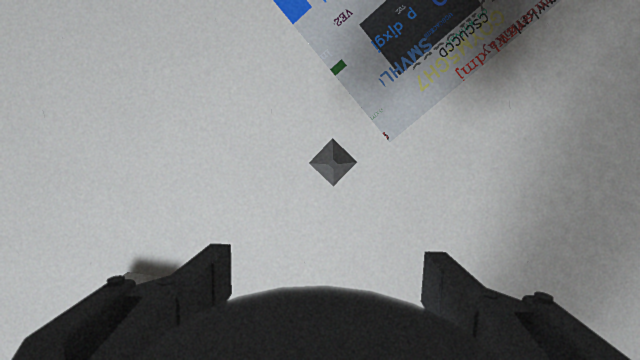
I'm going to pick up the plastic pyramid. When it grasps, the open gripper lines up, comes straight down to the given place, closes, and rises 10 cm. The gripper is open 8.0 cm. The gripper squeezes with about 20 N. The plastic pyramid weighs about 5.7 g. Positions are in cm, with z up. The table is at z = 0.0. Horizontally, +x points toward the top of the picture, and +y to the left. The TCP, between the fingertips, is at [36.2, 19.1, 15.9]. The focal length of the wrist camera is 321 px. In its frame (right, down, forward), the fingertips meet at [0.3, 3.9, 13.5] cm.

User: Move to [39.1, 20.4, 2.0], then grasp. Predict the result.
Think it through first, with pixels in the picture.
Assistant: Open fingertips: [265, 165] and [360, 168]
Their height above the table: 2.0 cm
Way in: clear.
Between the pads: nothing. They close 0.3 cm short of it.
Answer: The fingers miss it, and close on air.

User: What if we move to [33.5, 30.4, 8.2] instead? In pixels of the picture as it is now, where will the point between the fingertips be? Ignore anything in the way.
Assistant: [160, 258]

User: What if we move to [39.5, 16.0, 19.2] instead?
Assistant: [426, 215]

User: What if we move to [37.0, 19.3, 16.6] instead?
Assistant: [320, 260]

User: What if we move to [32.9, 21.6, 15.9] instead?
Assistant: [268, 343]

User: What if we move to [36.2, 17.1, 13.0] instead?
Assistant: [365, 248]

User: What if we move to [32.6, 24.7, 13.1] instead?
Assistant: [221, 312]

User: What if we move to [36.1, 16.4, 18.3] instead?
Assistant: [402, 307]

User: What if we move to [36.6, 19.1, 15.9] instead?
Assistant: [326, 262]
